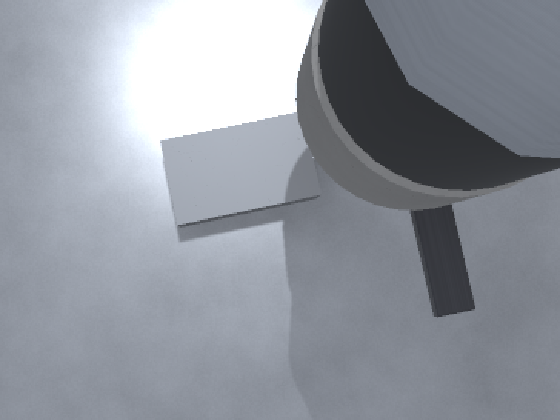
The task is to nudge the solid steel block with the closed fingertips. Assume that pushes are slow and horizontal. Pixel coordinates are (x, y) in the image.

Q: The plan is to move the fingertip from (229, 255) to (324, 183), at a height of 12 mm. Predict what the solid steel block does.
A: It slides, and turns counterclockwise by about 15° (seen from above).
